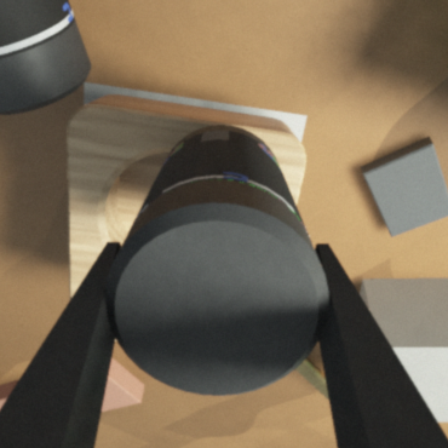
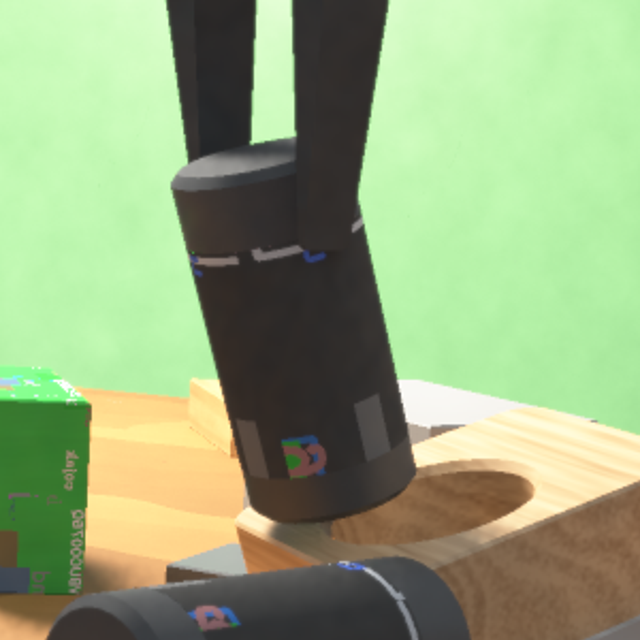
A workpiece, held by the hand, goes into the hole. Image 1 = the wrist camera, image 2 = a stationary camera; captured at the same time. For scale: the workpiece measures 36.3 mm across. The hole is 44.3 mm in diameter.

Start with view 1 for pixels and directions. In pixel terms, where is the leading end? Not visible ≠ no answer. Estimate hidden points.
[221, 187]

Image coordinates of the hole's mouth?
[172, 224]

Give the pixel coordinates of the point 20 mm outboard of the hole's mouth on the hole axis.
[165, 249]

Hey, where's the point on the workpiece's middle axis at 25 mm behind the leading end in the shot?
[220, 215]

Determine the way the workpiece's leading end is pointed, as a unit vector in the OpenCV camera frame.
[0.02, -0.48, 0.88]

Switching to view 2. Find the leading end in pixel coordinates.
[335, 494]

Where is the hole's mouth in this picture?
[430, 500]

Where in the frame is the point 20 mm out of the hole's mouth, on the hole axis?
[411, 411]

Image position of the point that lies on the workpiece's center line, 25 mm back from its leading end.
[309, 384]

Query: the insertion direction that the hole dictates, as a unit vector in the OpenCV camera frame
[0.19, 0.90, 0.38]

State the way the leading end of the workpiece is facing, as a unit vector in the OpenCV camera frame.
[0.18, 0.90, 0.39]

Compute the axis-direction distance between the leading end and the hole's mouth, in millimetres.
3.9

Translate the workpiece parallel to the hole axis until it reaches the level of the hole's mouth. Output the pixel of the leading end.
[339, 511]

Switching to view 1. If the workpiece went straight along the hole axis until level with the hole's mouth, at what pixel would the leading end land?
[221, 183]

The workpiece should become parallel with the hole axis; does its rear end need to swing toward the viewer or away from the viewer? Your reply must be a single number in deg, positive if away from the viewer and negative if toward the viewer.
0

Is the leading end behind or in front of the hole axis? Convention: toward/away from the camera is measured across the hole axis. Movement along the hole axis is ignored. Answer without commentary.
in front

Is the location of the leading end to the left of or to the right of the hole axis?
right

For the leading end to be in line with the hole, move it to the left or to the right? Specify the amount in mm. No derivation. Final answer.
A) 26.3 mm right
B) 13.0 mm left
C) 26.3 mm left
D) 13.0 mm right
B

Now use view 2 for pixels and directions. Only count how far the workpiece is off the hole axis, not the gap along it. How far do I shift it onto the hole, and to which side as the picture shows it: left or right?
19.6 mm to the right

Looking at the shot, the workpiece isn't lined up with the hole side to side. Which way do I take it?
Right
